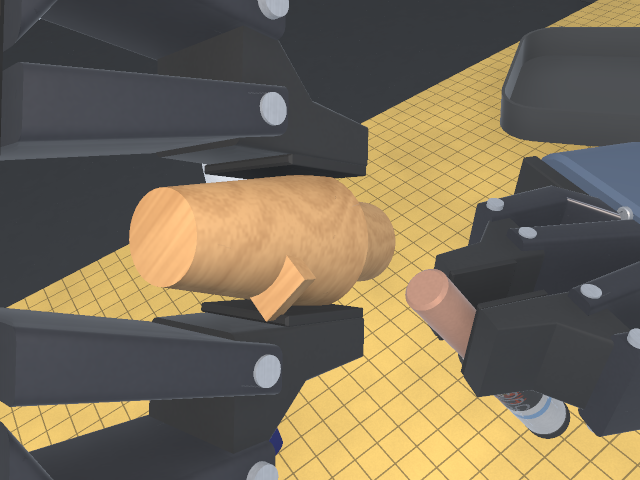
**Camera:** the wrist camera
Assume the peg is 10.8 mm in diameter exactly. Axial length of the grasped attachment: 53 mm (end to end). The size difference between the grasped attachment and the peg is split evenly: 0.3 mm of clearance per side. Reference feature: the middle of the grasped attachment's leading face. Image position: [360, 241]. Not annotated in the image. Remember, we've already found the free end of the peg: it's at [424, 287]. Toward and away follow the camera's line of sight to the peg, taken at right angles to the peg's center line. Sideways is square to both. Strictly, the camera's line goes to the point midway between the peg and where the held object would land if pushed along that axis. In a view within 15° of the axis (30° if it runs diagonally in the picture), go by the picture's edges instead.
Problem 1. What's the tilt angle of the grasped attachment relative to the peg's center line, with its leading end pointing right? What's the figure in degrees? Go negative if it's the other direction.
19.7

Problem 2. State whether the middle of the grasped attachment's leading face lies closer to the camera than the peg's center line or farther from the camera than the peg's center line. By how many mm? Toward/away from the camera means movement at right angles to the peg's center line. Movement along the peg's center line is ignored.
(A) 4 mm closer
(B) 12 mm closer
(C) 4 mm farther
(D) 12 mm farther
C

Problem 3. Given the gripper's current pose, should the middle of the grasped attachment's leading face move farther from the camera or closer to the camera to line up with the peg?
Closer

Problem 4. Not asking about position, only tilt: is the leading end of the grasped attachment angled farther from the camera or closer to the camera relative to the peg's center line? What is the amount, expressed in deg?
Farther, 26.5°
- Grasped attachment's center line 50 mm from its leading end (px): [179, 237]
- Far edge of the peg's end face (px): [414, 276]
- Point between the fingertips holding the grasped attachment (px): [318, 240]
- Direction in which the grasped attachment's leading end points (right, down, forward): [0.56, 0.02, 0.83]
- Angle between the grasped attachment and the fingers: 10.0°
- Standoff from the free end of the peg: 19 mm
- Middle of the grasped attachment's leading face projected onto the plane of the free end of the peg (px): [404, 286]
